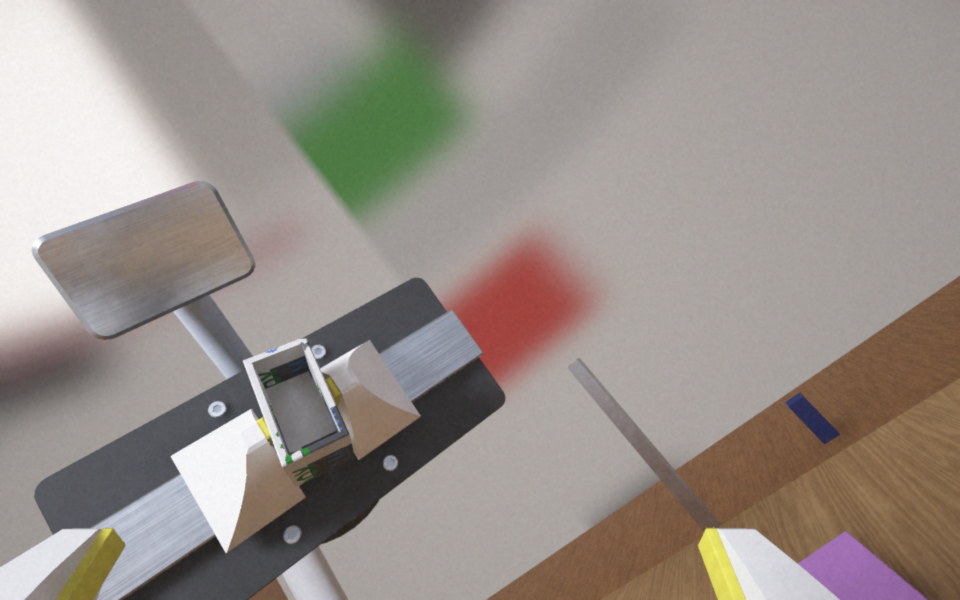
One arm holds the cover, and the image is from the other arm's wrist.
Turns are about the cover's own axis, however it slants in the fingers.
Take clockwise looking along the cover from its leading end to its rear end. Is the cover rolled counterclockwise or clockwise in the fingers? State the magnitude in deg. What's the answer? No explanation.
Clockwise, 9 degrees
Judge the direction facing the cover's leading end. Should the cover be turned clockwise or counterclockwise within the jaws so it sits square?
Counterclockwise
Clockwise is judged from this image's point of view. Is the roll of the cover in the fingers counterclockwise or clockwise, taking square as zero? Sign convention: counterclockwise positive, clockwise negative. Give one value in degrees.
-9
